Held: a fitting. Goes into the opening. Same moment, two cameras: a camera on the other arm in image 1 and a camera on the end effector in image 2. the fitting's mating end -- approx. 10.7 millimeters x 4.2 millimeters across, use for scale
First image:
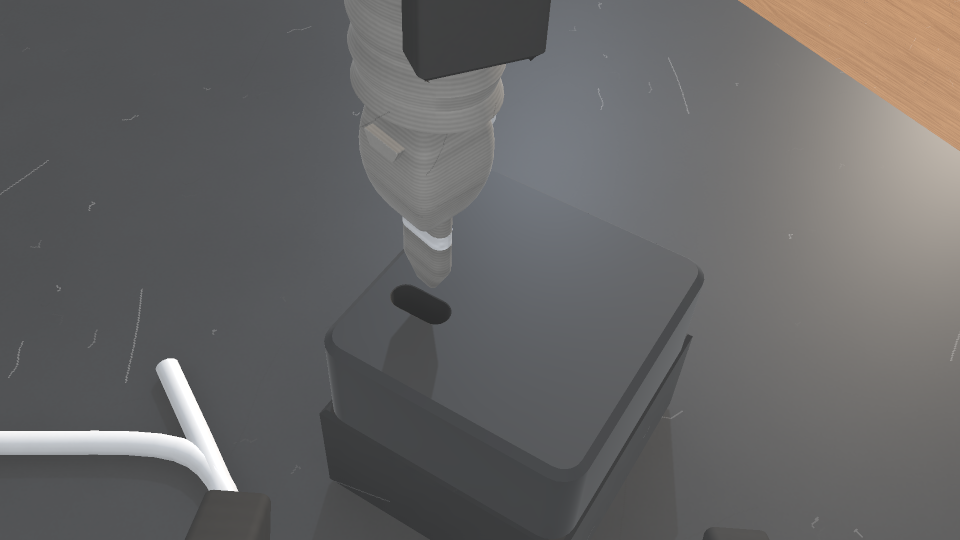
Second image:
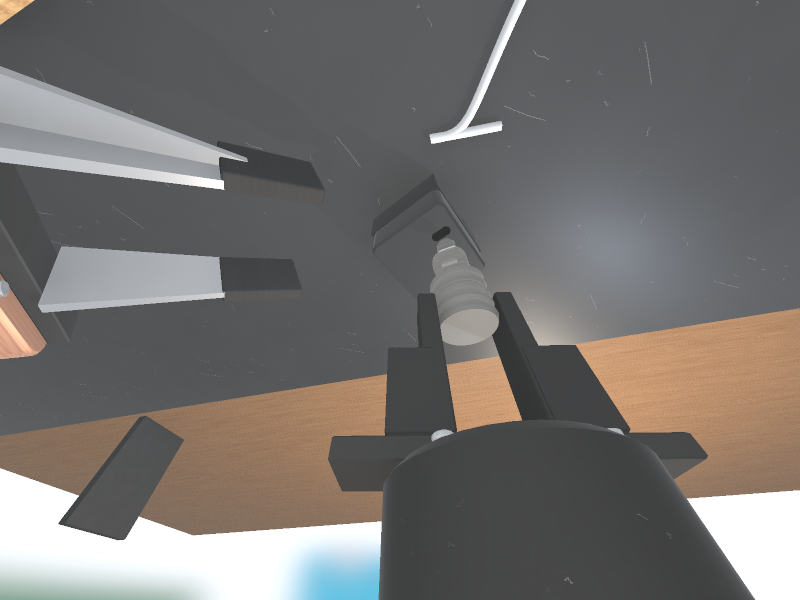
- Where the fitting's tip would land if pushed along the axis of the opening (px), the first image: (427, 295)
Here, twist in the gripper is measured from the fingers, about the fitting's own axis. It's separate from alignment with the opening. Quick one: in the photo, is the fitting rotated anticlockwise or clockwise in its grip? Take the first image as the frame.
It's rotated anticlockwise in its grip.
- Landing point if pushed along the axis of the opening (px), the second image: (443, 236)
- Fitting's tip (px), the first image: (427, 279)
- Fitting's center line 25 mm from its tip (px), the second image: (450, 262)
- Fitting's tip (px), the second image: (444, 240)
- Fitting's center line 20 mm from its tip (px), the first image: (427, 202)
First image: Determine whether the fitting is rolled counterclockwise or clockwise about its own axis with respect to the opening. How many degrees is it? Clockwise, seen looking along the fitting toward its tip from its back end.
15° clockwise
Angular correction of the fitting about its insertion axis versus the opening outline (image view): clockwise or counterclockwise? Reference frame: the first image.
counterclockwise
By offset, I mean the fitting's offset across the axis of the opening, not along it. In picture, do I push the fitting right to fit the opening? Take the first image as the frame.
No
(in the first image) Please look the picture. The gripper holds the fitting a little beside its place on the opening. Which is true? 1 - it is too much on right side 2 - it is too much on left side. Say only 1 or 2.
1
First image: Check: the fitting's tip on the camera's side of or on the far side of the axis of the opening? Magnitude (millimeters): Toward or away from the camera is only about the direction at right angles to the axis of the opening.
2 mm to the far side
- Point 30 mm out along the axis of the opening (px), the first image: (419, 188)
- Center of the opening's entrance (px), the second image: (441, 234)
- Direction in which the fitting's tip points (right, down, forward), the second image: [0.00, -0.63, 0.78]
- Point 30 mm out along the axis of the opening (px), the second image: (447, 259)
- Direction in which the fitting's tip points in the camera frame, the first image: [-0.04, 0.66, 0.75]
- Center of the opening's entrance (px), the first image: (420, 304)
